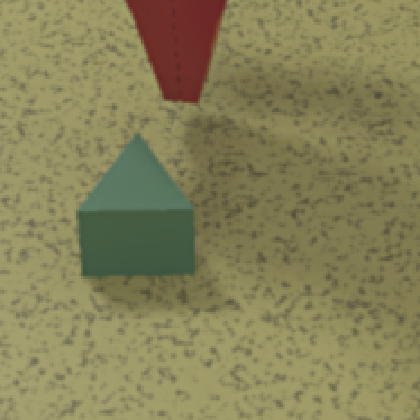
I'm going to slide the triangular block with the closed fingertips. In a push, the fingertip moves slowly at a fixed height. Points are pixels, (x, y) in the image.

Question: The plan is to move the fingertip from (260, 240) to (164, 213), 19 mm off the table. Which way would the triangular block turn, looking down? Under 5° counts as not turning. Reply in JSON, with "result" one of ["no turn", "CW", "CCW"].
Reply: {"result": "CW"}
